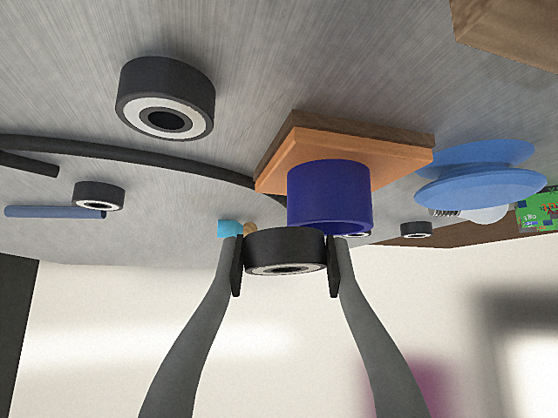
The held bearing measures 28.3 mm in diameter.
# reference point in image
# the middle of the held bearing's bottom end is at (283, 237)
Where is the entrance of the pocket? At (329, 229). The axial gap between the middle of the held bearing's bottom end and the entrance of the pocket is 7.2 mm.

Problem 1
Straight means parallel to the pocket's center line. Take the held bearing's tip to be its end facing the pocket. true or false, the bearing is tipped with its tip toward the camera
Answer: false

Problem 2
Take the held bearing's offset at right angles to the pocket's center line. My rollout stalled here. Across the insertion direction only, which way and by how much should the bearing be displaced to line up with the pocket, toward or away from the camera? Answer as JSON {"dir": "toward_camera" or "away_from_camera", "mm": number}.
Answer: {"dir": "away_from_camera", "mm": 22.8}

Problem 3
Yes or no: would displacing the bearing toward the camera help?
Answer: No

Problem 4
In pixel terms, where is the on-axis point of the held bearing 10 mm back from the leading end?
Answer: (285, 265)

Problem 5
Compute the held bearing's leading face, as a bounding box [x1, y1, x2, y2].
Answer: [243, 226, 323, 246]

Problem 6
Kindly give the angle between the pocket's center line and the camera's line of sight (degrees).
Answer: 79°

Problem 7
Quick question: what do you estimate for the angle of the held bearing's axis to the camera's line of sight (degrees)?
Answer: 76°

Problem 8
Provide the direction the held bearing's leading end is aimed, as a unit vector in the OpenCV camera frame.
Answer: [-0.06, -0.94, 0.33]

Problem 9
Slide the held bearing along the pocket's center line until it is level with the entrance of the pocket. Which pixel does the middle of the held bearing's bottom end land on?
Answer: (283, 217)

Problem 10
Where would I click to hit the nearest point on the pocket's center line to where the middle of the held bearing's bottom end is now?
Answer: (329, 245)

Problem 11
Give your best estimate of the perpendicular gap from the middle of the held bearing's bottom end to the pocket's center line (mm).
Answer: 28.8 mm
